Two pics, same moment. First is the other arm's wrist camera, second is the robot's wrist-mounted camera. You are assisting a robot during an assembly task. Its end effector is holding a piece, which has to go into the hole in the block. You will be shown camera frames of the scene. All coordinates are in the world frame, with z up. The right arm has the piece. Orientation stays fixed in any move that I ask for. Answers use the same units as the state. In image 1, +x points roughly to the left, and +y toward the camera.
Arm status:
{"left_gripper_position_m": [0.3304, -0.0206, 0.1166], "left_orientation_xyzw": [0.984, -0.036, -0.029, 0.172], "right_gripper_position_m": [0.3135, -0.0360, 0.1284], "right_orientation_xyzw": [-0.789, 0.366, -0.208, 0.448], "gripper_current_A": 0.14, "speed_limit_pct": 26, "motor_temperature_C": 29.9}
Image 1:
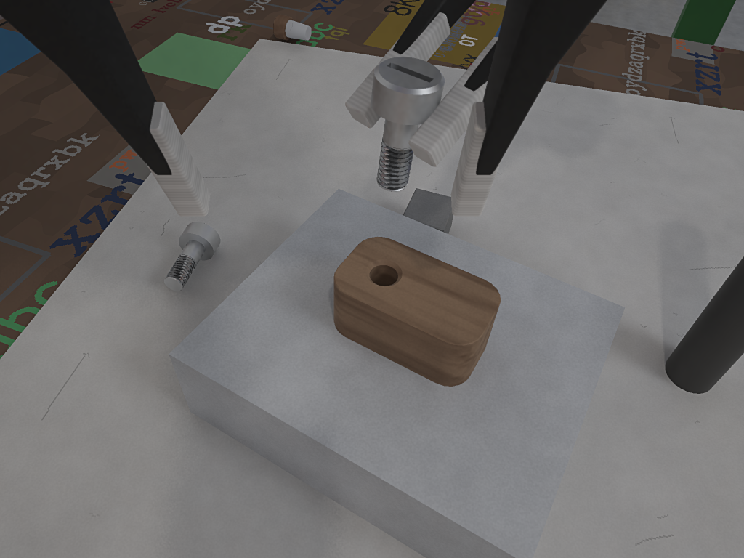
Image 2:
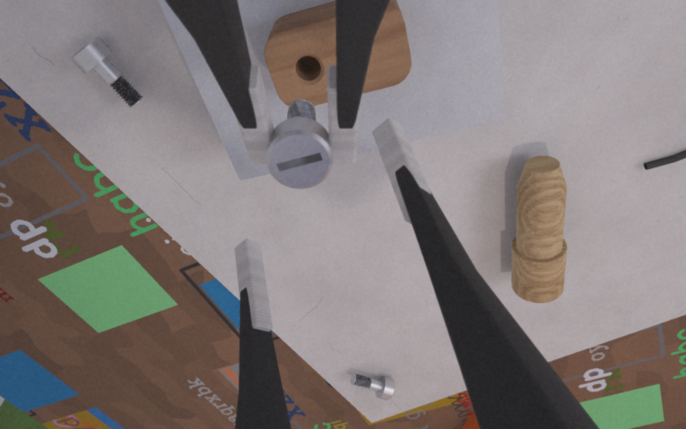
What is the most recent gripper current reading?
0.14 A
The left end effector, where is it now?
[0.3304, -0.0206, 0.1166]
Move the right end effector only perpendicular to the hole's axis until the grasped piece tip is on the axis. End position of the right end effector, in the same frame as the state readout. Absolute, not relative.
[0.3135, -0.0360, 0.1284]
